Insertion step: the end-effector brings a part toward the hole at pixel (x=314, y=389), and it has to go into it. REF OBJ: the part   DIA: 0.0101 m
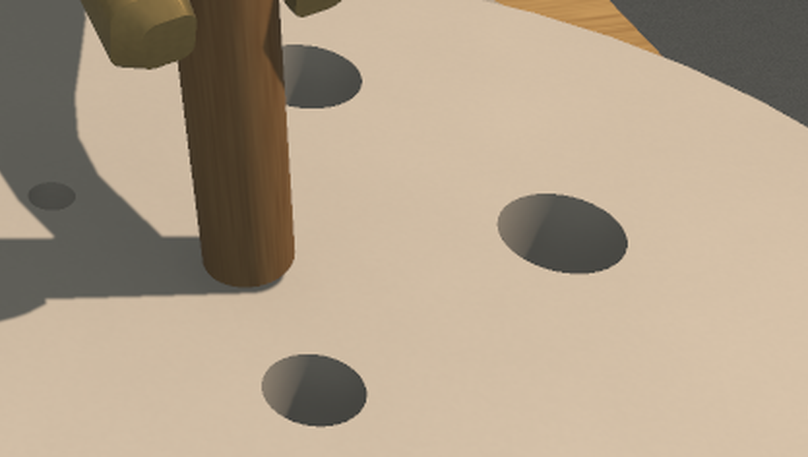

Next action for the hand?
Swing the part's back end 8 degrees to the right and 6 degrees further from the camera, pivoting on its leading end. Shift the part 8.7 mm to the right and 18.6 mm nearer to the camera. Then guide it straight in.
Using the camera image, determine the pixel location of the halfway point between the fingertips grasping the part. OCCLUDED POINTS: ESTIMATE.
(246, 16)
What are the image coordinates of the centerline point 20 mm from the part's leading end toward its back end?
(234, 105)
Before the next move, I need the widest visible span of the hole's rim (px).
106
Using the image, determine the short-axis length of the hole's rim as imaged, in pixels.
71
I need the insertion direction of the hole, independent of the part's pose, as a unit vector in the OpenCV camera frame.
[-0.07, 0.69, 0.72]
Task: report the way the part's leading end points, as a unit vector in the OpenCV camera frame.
[0.09, 0.63, 0.77]
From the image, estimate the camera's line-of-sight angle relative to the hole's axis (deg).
48
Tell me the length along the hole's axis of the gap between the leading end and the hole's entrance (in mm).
1.3
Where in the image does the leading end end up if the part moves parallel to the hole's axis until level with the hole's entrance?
(247, 264)
